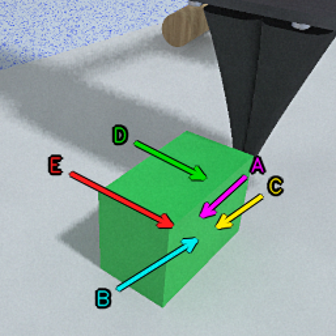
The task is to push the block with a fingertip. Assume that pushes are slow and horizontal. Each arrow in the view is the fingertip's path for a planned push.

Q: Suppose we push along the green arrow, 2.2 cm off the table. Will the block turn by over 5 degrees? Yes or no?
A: Yes
